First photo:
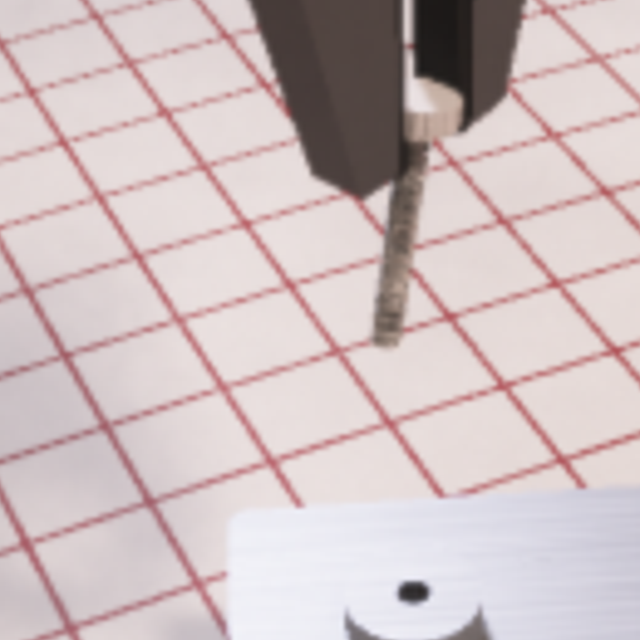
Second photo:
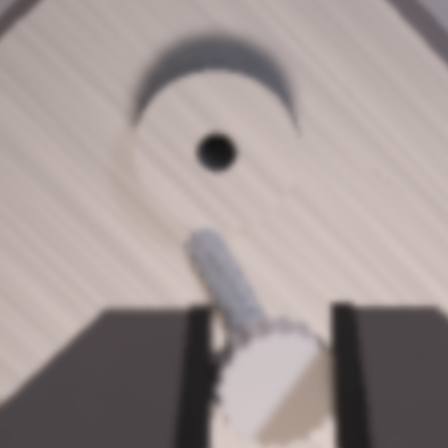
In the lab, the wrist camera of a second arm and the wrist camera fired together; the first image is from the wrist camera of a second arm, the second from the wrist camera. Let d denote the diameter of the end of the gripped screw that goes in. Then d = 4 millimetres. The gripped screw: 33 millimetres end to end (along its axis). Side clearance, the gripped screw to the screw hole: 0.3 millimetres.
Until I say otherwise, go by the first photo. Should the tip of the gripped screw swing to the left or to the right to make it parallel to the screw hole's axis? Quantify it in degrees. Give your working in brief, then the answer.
Tip at (385, 341)
30 mm back along its center line: (417, 115)
If it were straight, that would be at (377, 133)
The difference has a component of 40.4 px to the right
At about 9.0 px/mm, that's 40.4 / 9.0 = 4.5 mm
Its tail end leans asin(4.5 / 30) = 9° that way, so its tip points to the left
Answer: Right, 9 deg
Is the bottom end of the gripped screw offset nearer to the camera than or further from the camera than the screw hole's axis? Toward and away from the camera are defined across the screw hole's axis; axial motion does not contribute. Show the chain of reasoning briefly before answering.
The first photo: tip at (385, 341), screw hole at (413, 592)
The second photo: tip at (204, 248), screw hole at (216, 152)
Let g be the gap along the axis, d the offset away from the first photo's camera, and s the offset to the right in the first photo
s ≈ -2.2 mm
In the first photo it looks 30.1 mm out along the axis: 0.71 g + 0.71 d = 30.1
In the second photo it looks 8.6 mm out along the axis: 0.28 g - 0.7 d + 0.66 s = 8.6
Solving: g = 40.5 mm, d = 1.9 mm
Answer: Further
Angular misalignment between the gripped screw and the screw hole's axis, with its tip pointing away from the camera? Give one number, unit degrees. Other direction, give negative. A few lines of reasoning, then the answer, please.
If it were straight, the gripped screw would be seen about 51° from end-on
It's seen about 60° from end-on
Its tail end leans 60 - 51 = 9° further from the camera, so its tip points nearer to the camera
Answer: -9
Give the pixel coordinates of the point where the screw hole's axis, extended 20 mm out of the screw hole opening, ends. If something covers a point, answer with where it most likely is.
(409, 478)
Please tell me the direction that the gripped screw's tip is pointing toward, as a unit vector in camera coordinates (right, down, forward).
[-0.17, 0.76, 0.63]
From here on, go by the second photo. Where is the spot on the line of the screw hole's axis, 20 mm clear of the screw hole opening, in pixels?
(212, 207)
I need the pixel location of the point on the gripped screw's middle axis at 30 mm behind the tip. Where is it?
(272, 377)
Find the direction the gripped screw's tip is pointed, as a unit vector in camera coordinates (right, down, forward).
[-0.23, -0.40, 0.89]
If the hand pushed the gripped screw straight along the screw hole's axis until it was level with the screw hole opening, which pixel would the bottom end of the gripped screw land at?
(214, 128)
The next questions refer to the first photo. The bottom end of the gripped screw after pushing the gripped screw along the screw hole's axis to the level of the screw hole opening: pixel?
(396, 584)
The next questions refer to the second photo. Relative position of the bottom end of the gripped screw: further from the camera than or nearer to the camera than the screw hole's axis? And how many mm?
Nearer, 2.7 mm
